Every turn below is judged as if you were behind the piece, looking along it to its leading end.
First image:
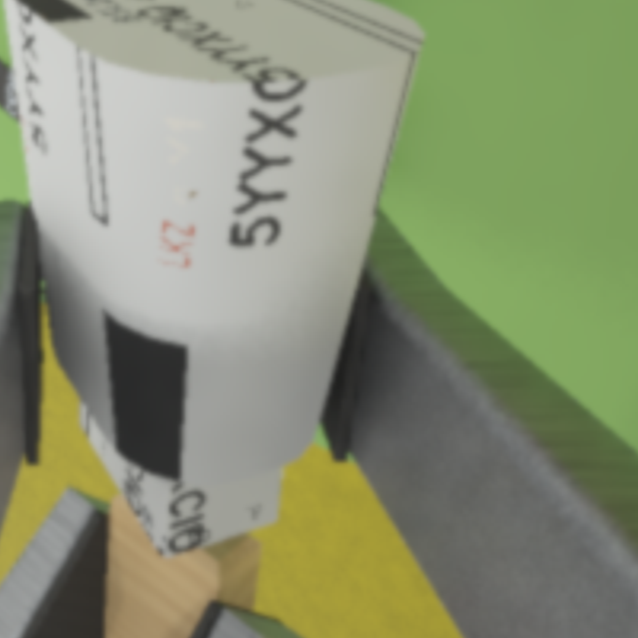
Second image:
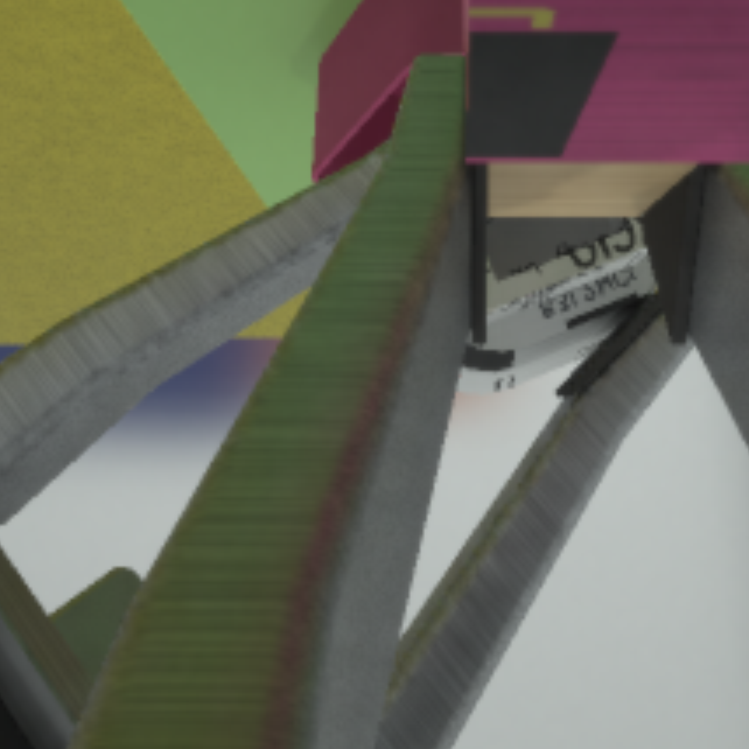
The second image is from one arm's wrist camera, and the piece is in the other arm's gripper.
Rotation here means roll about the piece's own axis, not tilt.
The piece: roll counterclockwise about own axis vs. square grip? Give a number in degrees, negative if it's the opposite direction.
22
